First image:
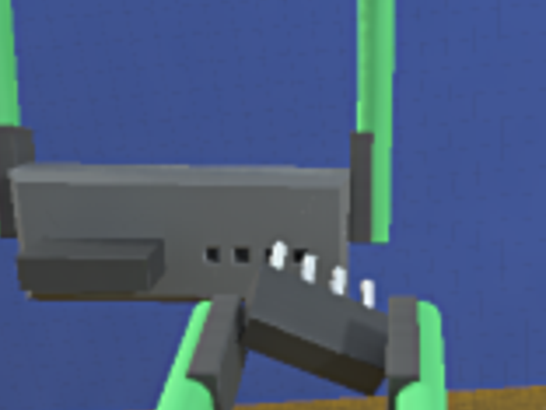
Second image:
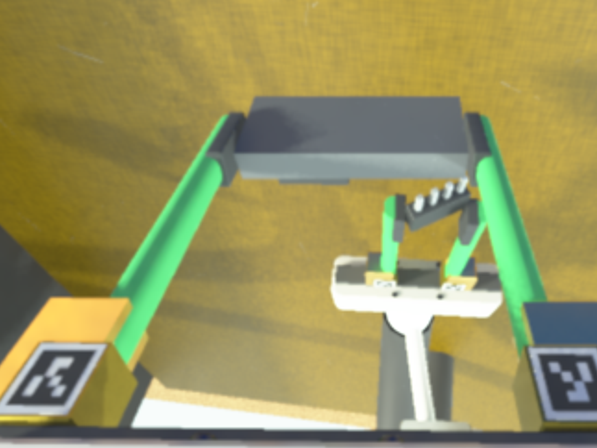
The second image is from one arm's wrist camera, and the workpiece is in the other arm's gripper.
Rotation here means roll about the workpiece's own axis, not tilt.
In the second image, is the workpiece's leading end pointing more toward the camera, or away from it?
Toward

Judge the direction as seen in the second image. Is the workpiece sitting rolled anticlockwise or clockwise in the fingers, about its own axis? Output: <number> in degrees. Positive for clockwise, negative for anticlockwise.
-27
